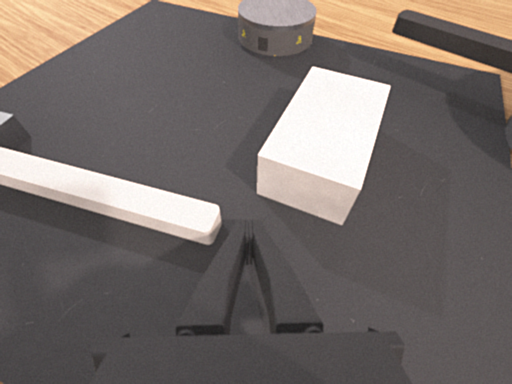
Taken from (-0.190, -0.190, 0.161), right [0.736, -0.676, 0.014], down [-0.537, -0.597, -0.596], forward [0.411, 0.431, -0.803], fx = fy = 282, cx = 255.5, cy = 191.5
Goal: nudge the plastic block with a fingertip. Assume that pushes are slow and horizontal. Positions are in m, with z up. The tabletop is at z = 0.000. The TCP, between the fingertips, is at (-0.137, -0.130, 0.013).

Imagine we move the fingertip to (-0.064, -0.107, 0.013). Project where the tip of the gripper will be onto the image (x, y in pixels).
(303, 152)

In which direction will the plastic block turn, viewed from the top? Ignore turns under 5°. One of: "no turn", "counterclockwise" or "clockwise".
clockwise

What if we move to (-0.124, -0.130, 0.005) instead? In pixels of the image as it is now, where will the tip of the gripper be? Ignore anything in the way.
(264, 226)

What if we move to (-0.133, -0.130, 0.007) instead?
(254, 233)
